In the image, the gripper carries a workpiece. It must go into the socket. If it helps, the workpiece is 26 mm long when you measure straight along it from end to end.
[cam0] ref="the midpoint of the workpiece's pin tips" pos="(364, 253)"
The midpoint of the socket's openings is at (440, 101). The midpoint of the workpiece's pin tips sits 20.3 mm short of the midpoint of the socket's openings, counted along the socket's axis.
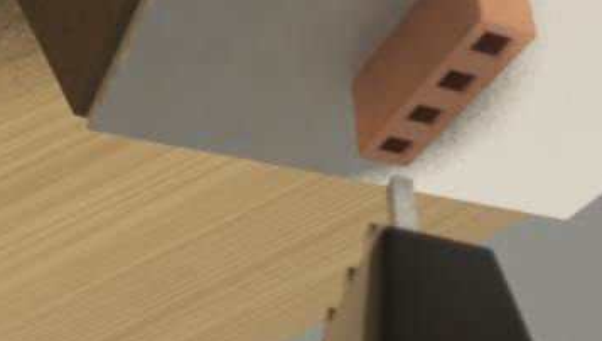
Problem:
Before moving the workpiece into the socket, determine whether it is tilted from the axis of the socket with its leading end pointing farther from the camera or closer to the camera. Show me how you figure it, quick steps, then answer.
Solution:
If it were straight, the workpiece would be seen about 64° from end-on
It's seen about 46° from end-on
Its back end leans 64 - 46 = 18° closer to the camera, so its leading end points farther from the camera
Final answer: farther
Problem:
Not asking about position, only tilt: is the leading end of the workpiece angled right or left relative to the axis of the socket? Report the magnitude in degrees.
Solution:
right, 1 deg
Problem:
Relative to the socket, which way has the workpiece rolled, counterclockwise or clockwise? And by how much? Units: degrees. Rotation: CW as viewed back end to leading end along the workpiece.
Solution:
counterclockwise, 7 deg
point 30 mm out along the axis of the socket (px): (470, 314)
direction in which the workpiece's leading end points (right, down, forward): [0.00, -0.70, 0.71]
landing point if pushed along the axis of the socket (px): (351, 115)
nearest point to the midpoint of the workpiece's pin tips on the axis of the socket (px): (460, 239)
